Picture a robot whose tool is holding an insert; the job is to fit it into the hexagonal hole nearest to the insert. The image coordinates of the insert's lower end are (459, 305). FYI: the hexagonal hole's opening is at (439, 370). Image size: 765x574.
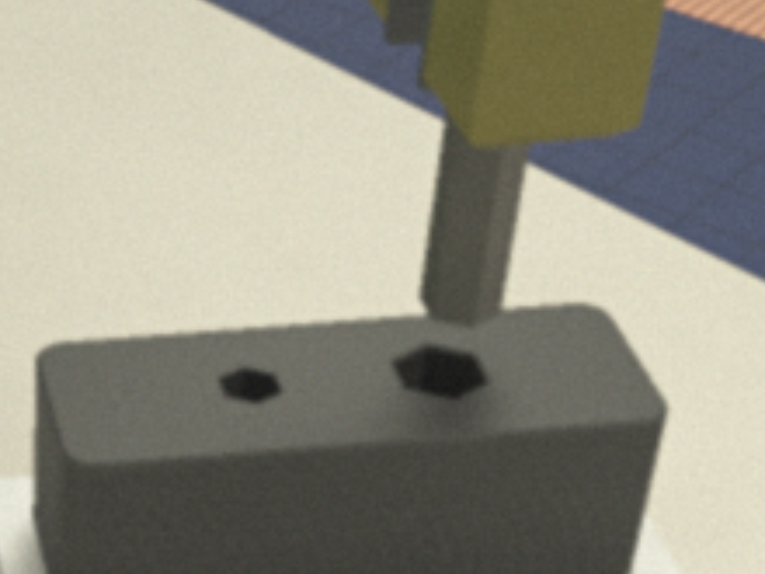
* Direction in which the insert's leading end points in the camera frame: [0.01, 0.77, 0.64]
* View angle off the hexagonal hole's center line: 57°
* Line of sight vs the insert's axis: 57°
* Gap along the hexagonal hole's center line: 5.6 mm
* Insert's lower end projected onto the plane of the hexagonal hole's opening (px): (453, 346)
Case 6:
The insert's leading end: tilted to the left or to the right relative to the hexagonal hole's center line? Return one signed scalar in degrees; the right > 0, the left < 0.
0
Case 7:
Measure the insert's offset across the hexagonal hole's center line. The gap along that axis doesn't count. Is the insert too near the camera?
No
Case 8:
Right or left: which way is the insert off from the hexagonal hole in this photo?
It's off to the right.
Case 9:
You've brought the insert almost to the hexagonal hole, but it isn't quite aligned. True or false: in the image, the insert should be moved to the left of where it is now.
True
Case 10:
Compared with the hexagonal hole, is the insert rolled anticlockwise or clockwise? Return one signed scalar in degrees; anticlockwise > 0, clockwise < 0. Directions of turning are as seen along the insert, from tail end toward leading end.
3
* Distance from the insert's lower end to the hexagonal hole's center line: 5.6 mm
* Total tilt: 1°
